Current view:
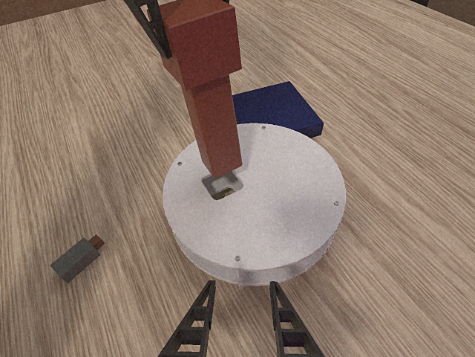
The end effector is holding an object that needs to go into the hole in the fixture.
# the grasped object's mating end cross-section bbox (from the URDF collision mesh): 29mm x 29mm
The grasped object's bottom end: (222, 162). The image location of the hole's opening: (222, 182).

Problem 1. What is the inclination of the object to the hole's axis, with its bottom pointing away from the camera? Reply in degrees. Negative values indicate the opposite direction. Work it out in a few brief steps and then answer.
Bottom at (222, 162)
50 mm back along its center line: (211, 115)
If it were straight, that would be at (216, 118)
The difference has a component of 3.4 px away from the camera
At about 0.84 px/mm, that's 3.4 / 0.84 = 4.0 mm
Its upper end leans asin(4.0 / 50) = 5° that way, so its bottom points towards the camera
=> -5
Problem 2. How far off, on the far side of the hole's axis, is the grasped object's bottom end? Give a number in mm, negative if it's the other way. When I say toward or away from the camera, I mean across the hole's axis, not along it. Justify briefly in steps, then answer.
Bottom at (222, 162), hole at (222, 182)
Gap along the axis ≈ 18.9 mm
Pushed straight in, it lands at (223, 176)
Its miss has a component of 6.0 px away from the camera
Scale that way ≈ 0.83 px/mm
Offset = 6.0 / 0.83 = 7.2 mm
=> 7.2
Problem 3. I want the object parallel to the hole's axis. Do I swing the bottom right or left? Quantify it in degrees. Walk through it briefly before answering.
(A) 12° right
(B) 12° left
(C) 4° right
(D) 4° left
Bottom at (222, 162)
50 mm back along its center line: (211, 115)
If it were straight, that would be at (216, 118)
The difference has a component of 4.2 px left
At about 1.3 px/mm, that's 4.2 / 1.3 = 3.2 mm
Its upper end leans asin(3.2 / 50) = 4° that way, so its bottom points right
=> D
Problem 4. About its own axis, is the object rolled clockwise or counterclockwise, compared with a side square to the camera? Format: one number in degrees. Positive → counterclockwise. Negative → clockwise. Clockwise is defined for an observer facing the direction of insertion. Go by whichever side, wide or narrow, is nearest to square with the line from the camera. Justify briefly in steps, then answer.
Across its bottom, its midline runs from (207, 169) to (236, 155)
Square to the camera, that would run from (206, 165) to (237, 159)
So it's rolled about 19° counterclockwise
=> 19
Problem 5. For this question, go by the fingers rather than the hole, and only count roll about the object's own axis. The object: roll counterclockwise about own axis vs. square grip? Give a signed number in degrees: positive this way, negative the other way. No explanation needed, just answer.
-19
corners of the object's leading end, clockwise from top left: (200, 160), (228, 147), (244, 164), (214, 179)
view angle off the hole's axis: 39°
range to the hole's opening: 28.1 cm
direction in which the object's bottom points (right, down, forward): [0.12, 0.68, 0.72]
